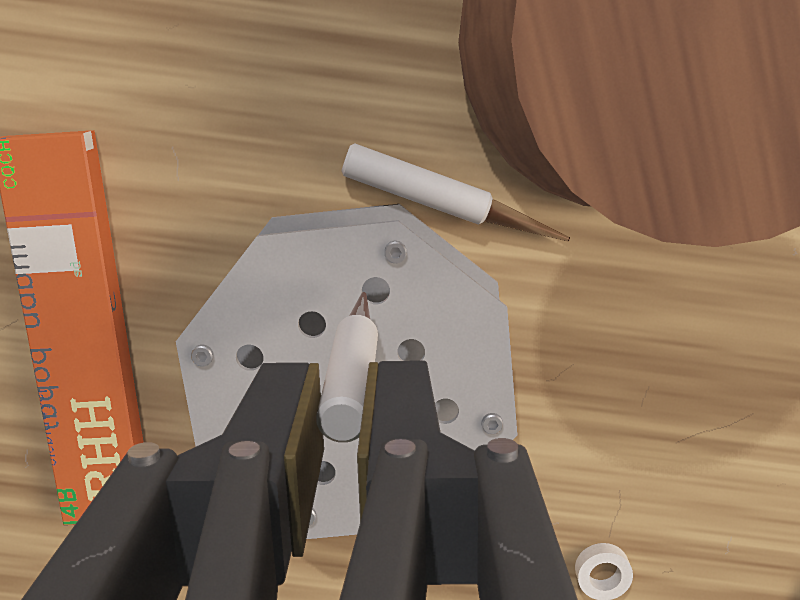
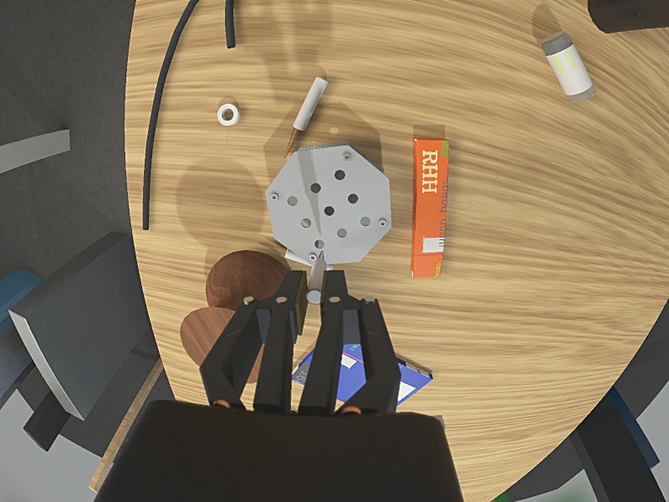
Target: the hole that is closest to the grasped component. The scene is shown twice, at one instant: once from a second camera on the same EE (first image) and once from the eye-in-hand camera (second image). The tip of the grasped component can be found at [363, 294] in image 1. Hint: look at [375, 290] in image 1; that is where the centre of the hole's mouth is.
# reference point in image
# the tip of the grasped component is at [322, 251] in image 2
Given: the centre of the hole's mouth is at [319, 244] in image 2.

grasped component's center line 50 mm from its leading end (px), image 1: [348, 381]
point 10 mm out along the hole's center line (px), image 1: [374, 301]
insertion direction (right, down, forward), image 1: [0.01, -0.28, 0.96]
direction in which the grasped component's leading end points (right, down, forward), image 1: [0.02, -0.35, 0.94]
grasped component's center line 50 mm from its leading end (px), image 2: [317, 282]
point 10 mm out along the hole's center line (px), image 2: [318, 249]
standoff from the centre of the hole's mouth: 0.0090 m
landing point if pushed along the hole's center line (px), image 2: [323, 246]
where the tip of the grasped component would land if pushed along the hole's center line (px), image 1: [365, 285]
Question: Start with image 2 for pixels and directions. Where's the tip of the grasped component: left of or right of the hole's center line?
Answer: right
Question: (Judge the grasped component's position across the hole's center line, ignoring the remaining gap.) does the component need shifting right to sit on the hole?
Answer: no
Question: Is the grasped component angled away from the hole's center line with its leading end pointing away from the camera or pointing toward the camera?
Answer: away
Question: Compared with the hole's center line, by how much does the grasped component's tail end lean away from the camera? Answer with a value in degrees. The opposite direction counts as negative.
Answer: -5
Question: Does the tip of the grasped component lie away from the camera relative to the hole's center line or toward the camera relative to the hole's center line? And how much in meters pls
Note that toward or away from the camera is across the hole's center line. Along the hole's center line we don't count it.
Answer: away, 0.0010 m
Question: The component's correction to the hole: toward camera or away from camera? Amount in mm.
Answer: Toward camera, 1.0 mm.
